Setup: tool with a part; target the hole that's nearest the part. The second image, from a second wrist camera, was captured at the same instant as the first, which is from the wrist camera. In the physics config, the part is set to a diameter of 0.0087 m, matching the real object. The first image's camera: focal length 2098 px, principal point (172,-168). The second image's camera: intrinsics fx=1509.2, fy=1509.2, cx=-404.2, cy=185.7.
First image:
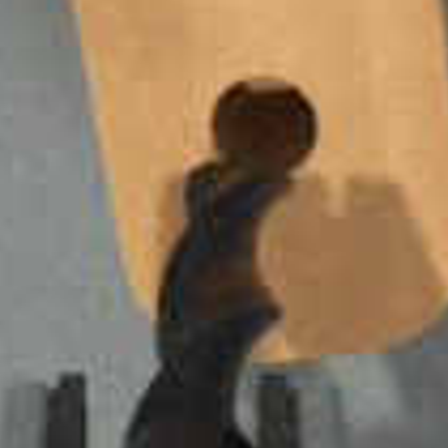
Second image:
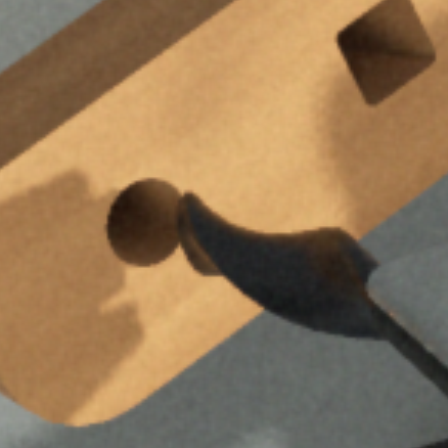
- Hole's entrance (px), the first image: (263,127)
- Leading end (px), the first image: (240,182)
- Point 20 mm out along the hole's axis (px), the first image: (247,226)
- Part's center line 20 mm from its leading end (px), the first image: (221,297)
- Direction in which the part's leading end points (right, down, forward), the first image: [0.10, -0.24, 0.97]
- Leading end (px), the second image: (197,234)
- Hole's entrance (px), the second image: (147,222)
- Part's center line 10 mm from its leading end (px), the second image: (266,258)
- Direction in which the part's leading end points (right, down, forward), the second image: [-0.21, -0.17, 0.96]
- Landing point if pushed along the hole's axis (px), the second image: (137,214)
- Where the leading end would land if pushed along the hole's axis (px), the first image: (249,134)
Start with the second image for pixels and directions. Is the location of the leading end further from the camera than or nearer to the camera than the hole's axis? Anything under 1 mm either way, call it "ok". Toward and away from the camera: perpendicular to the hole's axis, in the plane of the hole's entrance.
Nearer
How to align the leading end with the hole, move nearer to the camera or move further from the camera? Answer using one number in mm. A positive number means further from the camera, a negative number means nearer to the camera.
1
